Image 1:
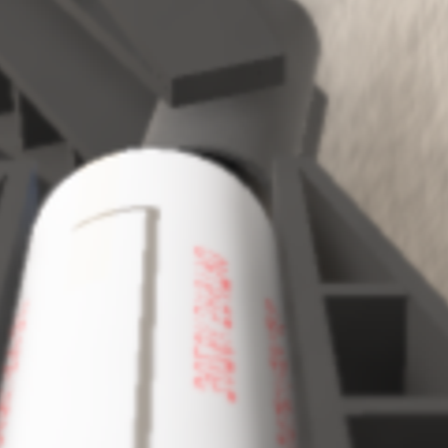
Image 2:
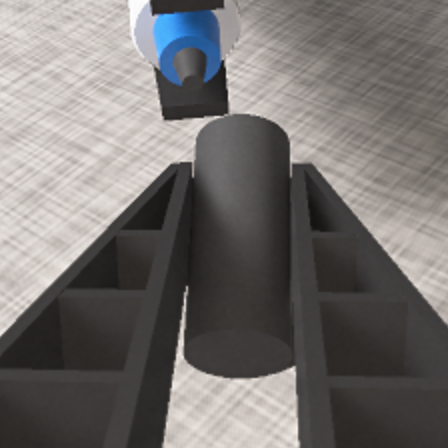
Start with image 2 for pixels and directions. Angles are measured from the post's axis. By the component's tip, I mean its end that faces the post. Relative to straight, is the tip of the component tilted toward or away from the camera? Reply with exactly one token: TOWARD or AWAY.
TOWARD
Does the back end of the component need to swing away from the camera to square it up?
No
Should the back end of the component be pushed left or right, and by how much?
Right, 8°
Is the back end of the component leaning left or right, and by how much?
Left, 8°
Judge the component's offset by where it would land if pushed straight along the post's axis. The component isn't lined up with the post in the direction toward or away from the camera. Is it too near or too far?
Too far
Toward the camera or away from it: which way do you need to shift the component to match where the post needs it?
Toward
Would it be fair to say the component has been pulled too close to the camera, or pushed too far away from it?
pushed
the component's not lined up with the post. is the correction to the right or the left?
to the left
